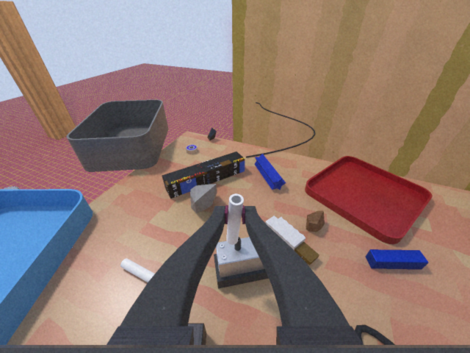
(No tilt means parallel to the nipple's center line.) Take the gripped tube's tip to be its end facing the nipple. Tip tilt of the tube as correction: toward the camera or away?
As correction, the tip should be tilted 6° toward the camera.
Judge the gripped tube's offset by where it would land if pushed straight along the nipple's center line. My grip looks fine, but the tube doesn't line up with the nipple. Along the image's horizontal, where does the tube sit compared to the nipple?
To the left of it.
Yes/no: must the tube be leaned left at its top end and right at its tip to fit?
yes
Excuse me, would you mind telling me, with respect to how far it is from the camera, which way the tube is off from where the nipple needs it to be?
Too near the camera
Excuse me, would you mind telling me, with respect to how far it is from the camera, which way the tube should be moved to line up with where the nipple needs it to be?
Farther from the camera
